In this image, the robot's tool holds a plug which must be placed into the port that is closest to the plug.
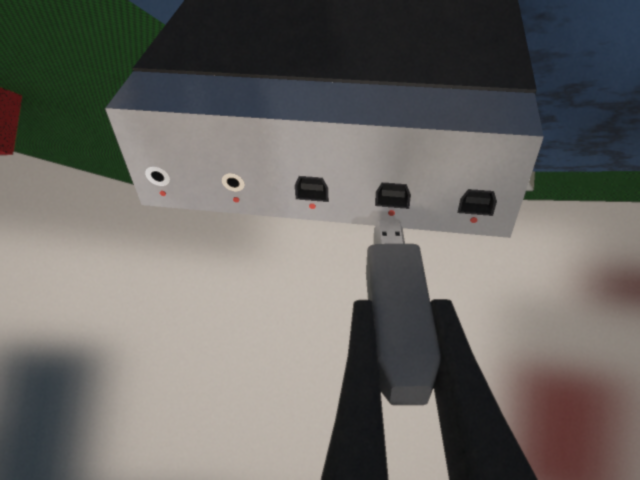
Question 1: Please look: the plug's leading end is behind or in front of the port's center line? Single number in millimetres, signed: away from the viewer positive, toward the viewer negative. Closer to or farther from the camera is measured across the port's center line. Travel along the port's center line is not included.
6.0
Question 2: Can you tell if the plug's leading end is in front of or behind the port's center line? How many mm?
Behind, 6.0 mm
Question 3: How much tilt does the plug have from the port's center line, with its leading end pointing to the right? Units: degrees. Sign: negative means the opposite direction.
-9
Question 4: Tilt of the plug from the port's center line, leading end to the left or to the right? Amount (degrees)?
Left, 9°
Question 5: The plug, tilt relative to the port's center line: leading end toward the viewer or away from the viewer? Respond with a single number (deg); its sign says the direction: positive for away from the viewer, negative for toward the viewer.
4
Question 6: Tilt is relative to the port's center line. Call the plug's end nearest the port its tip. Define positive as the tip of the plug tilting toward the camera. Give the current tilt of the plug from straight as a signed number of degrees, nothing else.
-4
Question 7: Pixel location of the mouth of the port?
[393, 195]
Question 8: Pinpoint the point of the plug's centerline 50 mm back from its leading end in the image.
[408, 386]
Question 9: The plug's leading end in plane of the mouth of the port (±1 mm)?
No
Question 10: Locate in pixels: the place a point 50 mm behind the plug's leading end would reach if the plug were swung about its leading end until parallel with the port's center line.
[371, 391]
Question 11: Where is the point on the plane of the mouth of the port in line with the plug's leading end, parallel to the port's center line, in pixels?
[390, 210]
